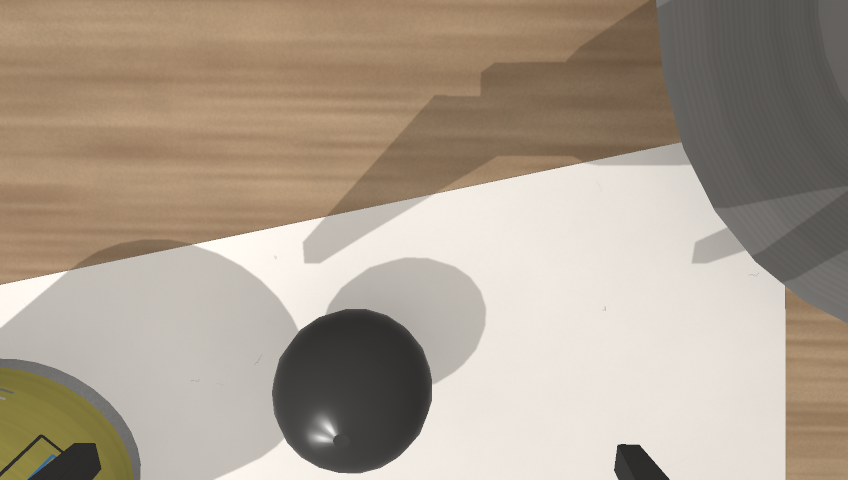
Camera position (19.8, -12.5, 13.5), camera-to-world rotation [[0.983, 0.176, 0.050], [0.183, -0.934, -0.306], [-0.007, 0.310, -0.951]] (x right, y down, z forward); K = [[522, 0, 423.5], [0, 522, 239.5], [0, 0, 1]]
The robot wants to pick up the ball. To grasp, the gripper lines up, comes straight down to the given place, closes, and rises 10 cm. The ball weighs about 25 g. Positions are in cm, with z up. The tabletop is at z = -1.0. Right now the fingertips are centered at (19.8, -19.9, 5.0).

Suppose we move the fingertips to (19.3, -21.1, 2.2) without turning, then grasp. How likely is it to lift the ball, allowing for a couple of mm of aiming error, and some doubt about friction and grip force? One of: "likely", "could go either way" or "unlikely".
could go either way

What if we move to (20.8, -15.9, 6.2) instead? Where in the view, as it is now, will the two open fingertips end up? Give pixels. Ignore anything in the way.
(117, 313) and (779, 313)

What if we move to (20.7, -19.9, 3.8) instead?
(174, 425) and (638, 426)
